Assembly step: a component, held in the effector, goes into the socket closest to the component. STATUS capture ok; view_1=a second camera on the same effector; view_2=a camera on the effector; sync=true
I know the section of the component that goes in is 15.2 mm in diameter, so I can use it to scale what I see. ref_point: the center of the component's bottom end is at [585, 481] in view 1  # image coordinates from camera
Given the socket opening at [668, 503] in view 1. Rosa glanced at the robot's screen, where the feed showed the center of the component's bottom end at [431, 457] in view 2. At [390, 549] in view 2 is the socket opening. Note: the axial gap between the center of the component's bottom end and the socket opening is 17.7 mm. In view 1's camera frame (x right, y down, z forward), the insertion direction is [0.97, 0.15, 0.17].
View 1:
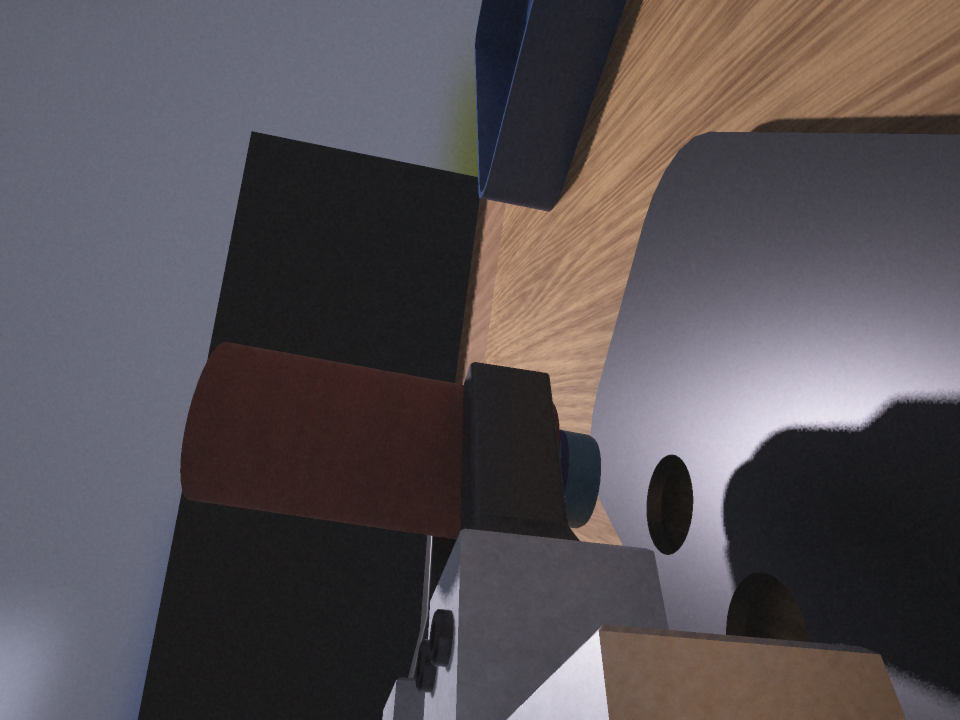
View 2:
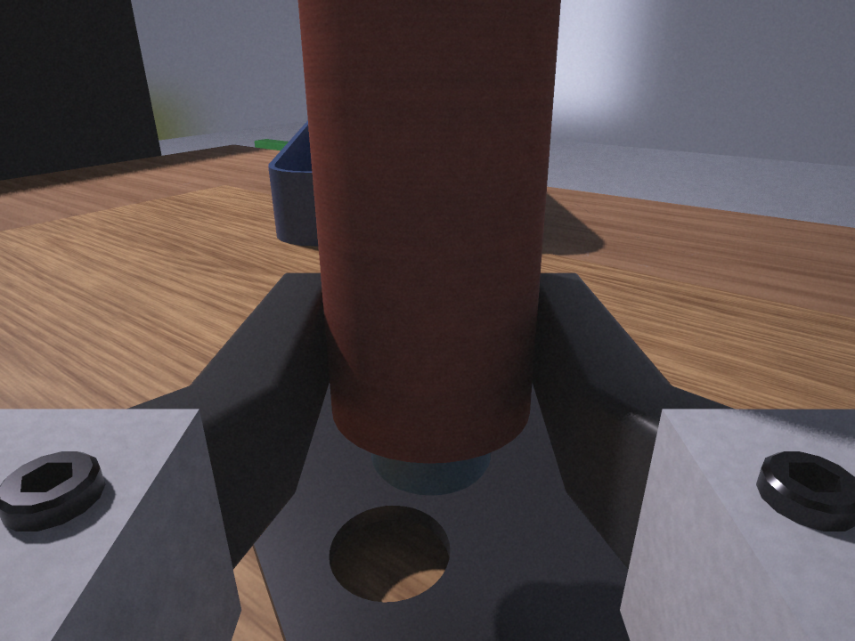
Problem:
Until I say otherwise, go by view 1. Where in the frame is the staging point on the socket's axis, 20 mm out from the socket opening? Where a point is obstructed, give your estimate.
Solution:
[559, 490]

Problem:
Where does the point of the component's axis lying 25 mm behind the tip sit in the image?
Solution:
[434, 456]

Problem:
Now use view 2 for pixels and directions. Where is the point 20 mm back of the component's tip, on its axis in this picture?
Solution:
[430, 313]

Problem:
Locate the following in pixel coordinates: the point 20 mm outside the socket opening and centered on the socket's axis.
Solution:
[385, 436]

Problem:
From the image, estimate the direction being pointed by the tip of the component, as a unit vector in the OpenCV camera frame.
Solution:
[0.00, 0.92, 0.39]

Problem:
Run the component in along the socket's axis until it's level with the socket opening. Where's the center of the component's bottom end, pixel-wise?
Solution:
[431, 557]

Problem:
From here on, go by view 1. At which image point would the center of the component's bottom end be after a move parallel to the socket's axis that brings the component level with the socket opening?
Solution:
[685, 493]

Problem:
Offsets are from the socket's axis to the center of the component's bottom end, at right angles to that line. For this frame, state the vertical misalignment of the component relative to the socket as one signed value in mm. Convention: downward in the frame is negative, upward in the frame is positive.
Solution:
+2 mm

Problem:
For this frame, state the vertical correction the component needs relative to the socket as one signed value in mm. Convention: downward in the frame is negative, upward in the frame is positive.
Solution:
-2 mm

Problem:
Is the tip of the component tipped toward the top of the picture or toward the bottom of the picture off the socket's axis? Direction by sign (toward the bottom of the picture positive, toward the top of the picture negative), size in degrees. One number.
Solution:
+2

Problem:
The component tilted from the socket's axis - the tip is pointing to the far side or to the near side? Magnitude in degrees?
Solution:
2° to the near side

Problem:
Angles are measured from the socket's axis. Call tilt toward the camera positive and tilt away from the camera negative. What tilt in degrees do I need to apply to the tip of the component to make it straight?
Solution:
-2°

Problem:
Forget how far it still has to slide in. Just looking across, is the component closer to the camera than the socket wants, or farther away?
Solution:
closer

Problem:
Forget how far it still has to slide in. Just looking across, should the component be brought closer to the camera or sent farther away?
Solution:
farther away

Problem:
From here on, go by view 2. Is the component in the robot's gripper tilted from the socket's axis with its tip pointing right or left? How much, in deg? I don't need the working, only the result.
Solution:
0°

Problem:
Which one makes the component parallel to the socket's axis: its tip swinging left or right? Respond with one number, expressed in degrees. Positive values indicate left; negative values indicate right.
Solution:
0
